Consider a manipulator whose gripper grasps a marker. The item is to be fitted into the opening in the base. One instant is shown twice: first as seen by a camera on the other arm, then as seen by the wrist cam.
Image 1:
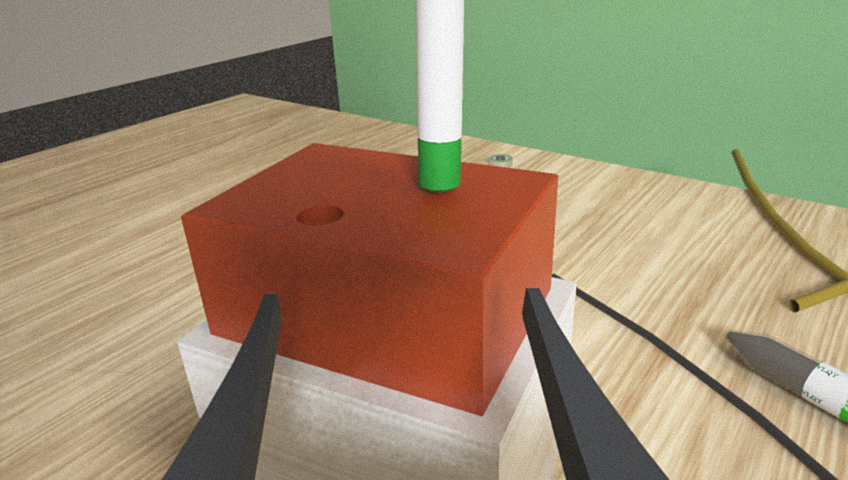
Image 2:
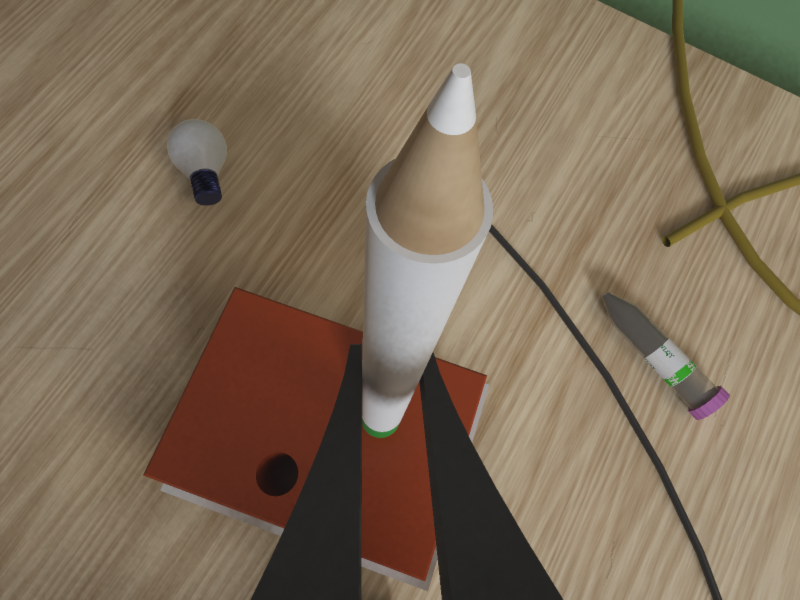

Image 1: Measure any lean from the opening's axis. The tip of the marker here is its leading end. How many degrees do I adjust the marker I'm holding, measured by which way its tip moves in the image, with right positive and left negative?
2°
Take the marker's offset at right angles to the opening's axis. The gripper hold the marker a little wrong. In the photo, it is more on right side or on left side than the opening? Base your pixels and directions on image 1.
Right side
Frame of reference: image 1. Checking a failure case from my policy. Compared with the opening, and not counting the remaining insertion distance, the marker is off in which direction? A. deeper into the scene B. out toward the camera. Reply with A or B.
A
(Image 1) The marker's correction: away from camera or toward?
Toward the camera.
